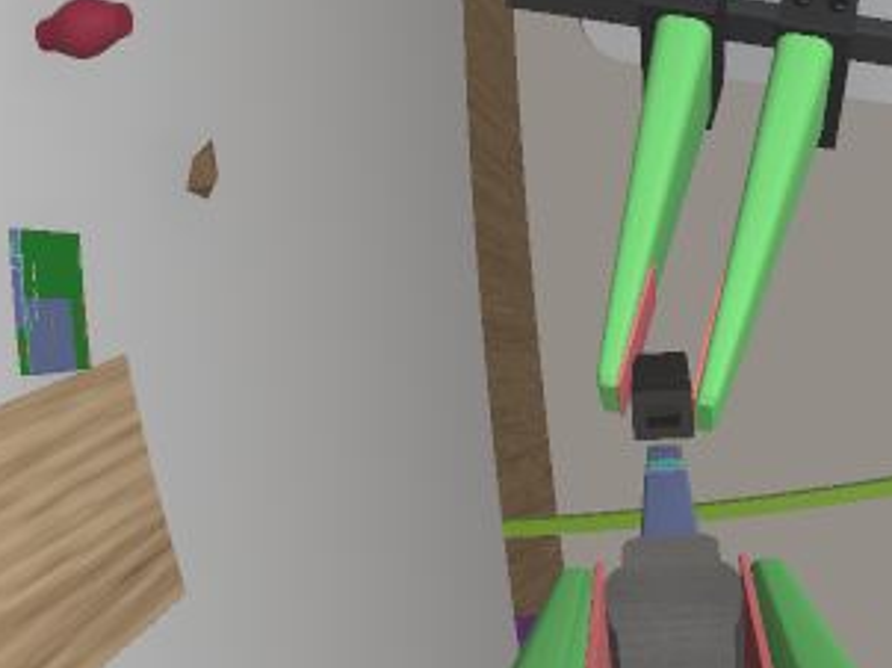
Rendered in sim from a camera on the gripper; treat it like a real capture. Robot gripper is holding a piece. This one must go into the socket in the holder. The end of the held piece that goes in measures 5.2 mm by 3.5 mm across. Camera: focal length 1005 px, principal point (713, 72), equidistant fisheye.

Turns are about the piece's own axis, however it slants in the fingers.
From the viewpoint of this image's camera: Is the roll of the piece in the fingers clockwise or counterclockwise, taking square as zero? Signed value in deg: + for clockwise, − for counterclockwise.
0

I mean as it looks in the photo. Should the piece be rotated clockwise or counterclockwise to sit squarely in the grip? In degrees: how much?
0°

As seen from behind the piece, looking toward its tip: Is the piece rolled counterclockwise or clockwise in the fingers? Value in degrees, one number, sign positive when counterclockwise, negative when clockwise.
0
